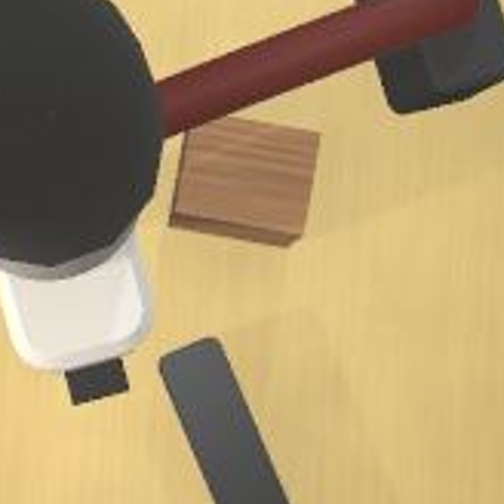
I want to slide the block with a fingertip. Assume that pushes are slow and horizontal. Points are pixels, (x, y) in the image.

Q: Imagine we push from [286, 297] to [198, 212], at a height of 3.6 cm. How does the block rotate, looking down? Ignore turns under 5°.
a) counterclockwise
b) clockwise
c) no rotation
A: b
